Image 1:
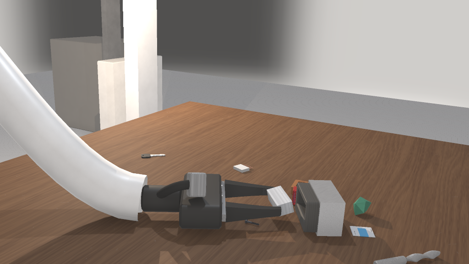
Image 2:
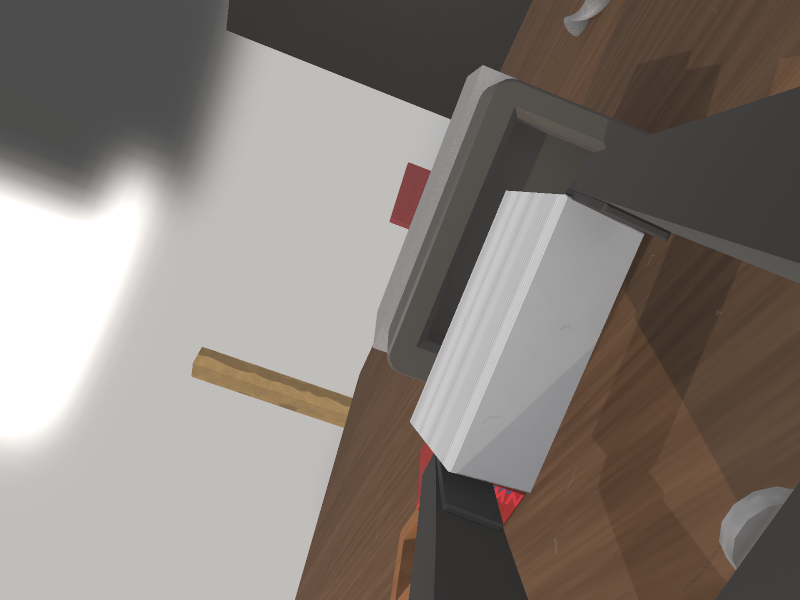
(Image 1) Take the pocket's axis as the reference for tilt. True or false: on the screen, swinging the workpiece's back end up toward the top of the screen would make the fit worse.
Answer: False

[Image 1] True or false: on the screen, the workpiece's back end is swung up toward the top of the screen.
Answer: False

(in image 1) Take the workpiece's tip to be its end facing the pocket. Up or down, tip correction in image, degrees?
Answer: Down 17.2°

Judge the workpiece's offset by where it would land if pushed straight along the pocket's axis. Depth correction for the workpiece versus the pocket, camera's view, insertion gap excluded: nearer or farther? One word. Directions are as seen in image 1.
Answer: nearer

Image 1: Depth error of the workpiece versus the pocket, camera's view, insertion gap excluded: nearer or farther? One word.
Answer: farther

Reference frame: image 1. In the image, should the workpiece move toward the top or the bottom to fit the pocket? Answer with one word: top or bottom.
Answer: bottom

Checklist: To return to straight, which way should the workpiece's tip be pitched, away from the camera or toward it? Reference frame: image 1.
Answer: The tip should be pitched 2.5° toward the camera.

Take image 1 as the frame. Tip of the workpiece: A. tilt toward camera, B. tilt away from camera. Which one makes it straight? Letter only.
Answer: A

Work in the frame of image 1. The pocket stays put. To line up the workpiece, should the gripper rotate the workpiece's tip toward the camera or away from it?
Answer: Rotate the tip 2.5° toward the camera.
